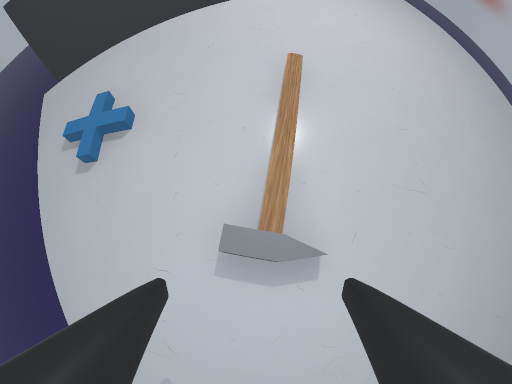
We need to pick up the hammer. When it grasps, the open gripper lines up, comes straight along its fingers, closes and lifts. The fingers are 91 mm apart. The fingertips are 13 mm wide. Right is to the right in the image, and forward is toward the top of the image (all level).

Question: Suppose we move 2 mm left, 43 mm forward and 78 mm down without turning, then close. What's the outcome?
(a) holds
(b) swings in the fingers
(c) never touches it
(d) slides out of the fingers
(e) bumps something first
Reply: d
